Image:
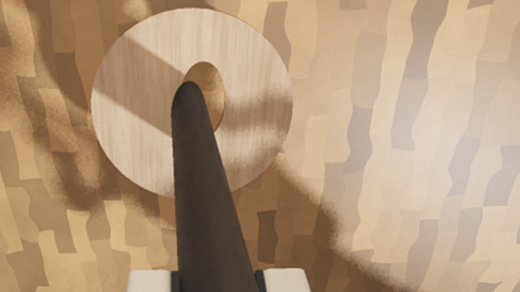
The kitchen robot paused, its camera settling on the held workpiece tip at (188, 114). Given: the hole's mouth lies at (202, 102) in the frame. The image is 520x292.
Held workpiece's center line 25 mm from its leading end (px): (191, 137)
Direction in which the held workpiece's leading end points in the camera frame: [-0.01, -0.45, 0.89]
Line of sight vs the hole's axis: 19°
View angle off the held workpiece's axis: 21°
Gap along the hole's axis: 0.6 mm
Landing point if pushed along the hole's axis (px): (188, 114)
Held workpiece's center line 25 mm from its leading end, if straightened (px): (187, 136)
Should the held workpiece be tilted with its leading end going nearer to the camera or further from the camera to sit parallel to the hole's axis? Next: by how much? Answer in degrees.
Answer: 1° further
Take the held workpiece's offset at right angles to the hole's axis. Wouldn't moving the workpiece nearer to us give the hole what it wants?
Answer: Yes
